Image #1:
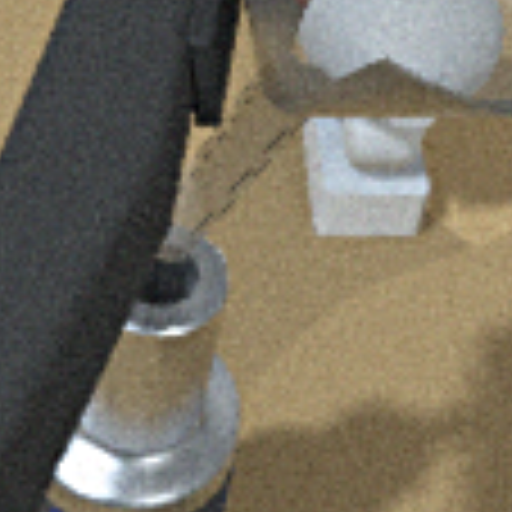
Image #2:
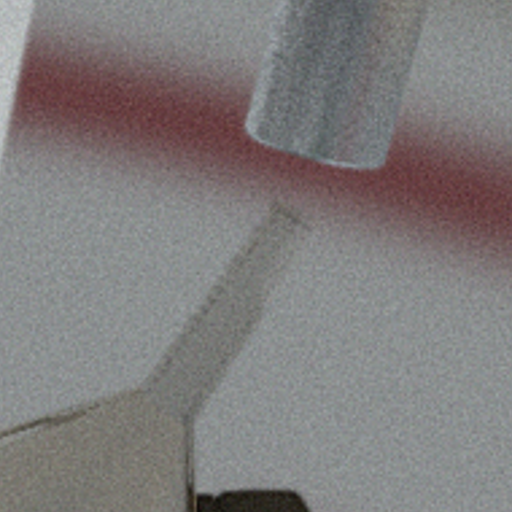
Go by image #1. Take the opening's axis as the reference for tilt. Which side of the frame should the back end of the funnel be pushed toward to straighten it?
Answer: Left
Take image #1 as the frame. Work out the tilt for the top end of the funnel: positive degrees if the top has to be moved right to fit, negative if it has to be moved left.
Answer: -20.5°
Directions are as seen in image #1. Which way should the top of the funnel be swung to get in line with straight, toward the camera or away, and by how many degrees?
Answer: Away from the camera, 2.5°
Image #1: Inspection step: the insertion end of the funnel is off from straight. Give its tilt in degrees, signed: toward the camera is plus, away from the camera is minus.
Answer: -2.5°
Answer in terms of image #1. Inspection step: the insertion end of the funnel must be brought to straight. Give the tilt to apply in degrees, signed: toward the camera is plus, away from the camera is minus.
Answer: 2.5°
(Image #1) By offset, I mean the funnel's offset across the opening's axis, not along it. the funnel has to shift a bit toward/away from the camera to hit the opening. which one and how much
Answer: away, 1.2 mm
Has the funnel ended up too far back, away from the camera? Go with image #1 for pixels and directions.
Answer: No
